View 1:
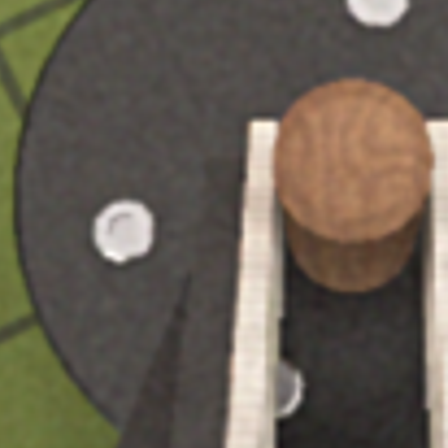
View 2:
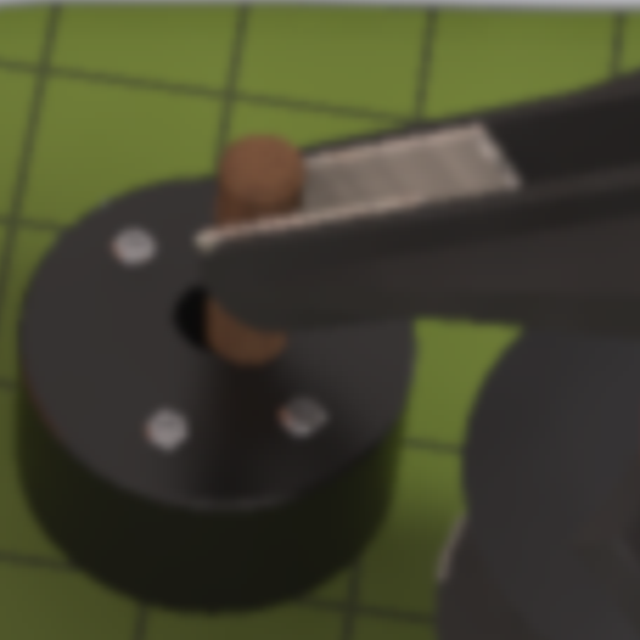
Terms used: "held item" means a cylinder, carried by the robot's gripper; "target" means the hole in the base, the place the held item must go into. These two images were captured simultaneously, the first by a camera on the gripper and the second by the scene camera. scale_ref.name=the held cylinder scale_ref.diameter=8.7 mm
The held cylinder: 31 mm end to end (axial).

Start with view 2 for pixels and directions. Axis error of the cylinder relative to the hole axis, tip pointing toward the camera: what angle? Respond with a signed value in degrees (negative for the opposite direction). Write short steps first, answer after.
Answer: Tip at [247, 334]
30 mm back along its center line: [262, 170]
If it were straight, that would be at [263, 171]
The difference has a component of 1.1 px away from the camera
At about 7.97 px/mm, that's 1.1 / 7.97 = 0.1 mm
Its tail end leans asin(0.1 / 30) = 0° that way
Answer: 0

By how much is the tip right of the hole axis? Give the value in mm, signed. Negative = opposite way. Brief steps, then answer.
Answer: Tip at [247, 334], hole at [215, 316]
Gap along the axis ≈ 0.2 mm
Pushed straight in, it lands at [247, 335]
Its miss has a component of 33.1 px right
Scale that way ≈ 9.33 px/mm
Offset = 33.1 / 9.33 = 3.5 mm
Answer: 3.5

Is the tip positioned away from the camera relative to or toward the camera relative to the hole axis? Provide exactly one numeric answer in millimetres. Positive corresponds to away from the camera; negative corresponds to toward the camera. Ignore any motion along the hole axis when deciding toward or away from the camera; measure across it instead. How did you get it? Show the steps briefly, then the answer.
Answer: Tip at [247, 334], hole at [215, 316]
Gap along the axis ≈ 0.2 mm
Pushed straight in, it lands at [247, 335]
Its miss has a component of 15.3 px toward the camera
Scale that way ≈ 7.74 px/mm
Offset = 15.3 / 7.74 = 2.0 mm
Answer: -2.0

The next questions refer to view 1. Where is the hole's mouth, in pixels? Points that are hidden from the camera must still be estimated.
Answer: [351, 170]

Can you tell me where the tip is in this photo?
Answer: [351, 229]

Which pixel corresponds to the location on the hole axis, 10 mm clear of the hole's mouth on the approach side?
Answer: [351, 147]

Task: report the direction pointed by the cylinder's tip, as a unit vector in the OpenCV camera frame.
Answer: [0.00, 0.14, 0.99]

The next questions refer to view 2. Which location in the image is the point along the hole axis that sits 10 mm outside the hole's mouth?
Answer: [220, 264]

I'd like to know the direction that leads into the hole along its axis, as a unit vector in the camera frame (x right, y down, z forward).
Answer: [-0.01, 0.58, 0.81]

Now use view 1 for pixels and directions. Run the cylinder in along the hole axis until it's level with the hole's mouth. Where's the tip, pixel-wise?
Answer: [351, 229]
